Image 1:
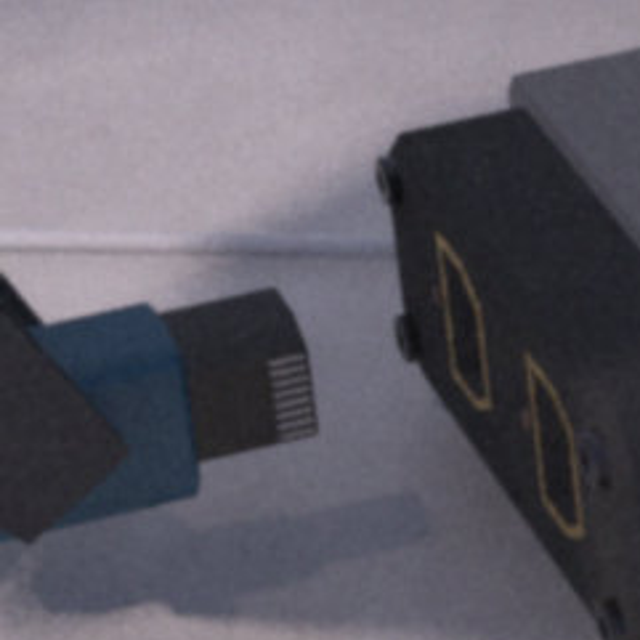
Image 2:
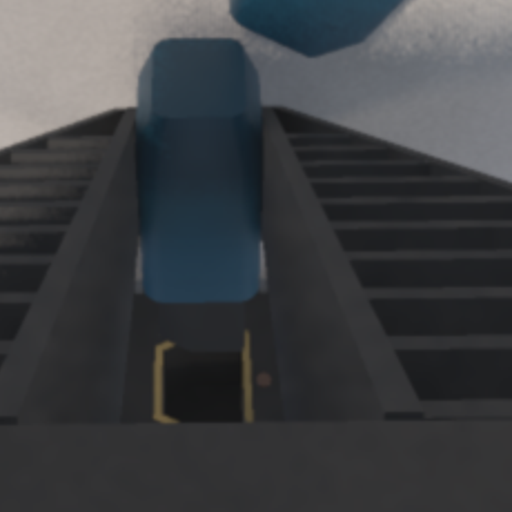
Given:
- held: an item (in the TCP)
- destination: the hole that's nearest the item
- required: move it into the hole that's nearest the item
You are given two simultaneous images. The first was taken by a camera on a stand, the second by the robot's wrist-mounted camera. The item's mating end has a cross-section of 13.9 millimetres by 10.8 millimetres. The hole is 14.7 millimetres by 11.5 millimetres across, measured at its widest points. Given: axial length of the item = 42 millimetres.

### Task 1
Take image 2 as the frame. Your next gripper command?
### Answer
It's lined up and straight, so slide it straight in.
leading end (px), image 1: (299, 369)
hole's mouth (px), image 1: (465, 330)
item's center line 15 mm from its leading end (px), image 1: (151, 403)
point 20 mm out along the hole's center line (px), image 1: (271, 375)
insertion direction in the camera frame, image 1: [0.90, -0.22, 0.37]
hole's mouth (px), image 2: (202, 381)
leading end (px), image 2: (201, 307)
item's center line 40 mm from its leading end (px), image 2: (198, 91)
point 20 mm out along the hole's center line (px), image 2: (201, 294)
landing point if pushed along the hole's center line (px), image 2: (202, 381)
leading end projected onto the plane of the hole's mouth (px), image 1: (465, 330)
